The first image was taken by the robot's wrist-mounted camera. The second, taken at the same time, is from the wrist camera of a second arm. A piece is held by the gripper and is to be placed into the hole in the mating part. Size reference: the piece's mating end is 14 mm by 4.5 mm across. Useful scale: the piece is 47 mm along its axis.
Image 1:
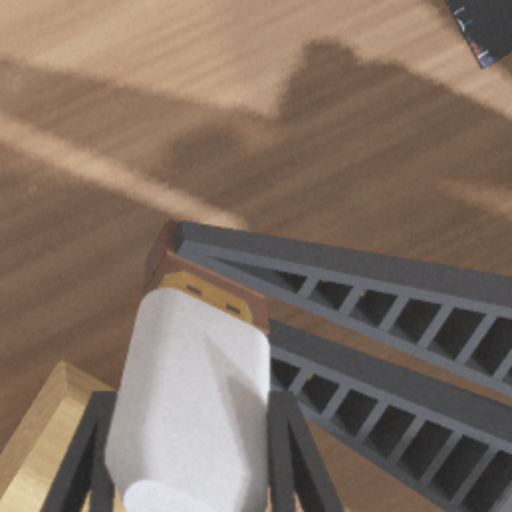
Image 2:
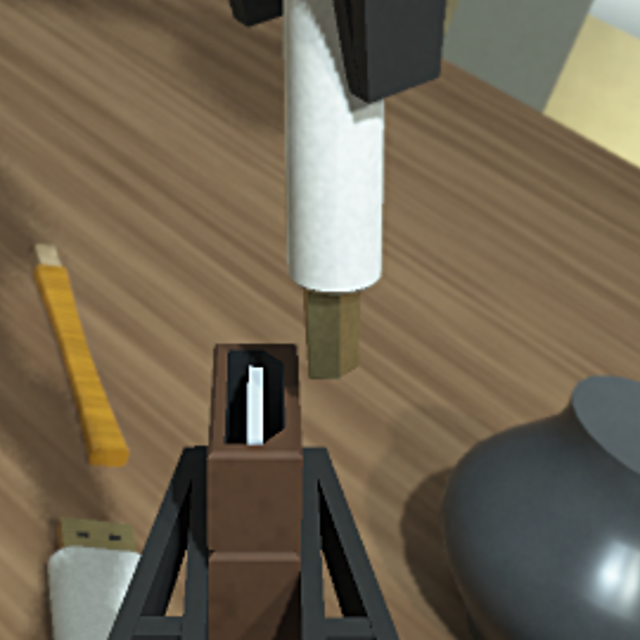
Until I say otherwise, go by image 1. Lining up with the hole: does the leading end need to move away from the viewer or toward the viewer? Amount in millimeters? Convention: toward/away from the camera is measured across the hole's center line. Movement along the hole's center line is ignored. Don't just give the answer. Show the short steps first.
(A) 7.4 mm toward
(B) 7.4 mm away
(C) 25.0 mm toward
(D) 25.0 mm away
Image 1: leading end at (207, 297), hole at (205, 330)
Image 2: leading end at (330, 341), hole at (255, 394)
Let g be the gap along the axis, d the offset away from image 1's camera, and s the offset to the right in image 1
s ≈ 0.5 mm
In image 1 it looks -4.6 mm out along the axis: 0.51 g + 0.86 d = -4.6
In image 2 it looks 4.7 mm out along the axis: 0.83 g - 0.27 d - 0.49 s = 4.7
Solving: g = 3.5 mm, d = -7.4 mm
Answer: B

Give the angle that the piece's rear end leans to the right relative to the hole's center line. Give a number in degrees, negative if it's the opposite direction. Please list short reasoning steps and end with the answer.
Leading end at (207, 297)
30 mm back along its center line: (193, 421)
If it were straight, that would be at (210, 423)
The difference has a component of 17.1 px to the left
At about 8.55 px/mm, that's 17.1 / 8.55 = 2.0 mm
Its rear end leans asin(2.0 / 30) = 4° that way, so its leading end points to the right
Answer: -4

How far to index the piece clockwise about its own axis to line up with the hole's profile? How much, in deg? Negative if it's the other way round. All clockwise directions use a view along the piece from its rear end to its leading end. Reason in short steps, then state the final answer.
Across its leading end, its midline runs from (164, 275) to (251, 318)
Matched to the hole, that would run from (164, 275) to (251, 318)
So it's rolled about 0°
Answer: 0

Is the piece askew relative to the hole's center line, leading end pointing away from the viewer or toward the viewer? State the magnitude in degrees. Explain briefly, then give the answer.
If it were straight, the piece would be seen about 29° from end-on
It's seen about 29° from end-on
Its rear end leans 29 - 29 = 0°
Answer: 0°

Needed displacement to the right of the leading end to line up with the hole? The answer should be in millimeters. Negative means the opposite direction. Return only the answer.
-0.5

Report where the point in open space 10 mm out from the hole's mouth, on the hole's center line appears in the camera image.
(205, 367)

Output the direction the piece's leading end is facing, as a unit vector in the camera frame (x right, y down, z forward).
[0.05, -0.32, 0.95]

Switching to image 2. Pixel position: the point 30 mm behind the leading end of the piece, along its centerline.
(331, 21)

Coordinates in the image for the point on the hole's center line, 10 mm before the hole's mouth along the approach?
(256, 296)

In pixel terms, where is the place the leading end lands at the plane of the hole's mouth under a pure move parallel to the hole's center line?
(329, 374)

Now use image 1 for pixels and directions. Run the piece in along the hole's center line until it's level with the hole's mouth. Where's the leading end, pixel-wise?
(207, 285)

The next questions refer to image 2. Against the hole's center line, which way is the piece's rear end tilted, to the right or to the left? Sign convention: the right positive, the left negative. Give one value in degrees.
-1
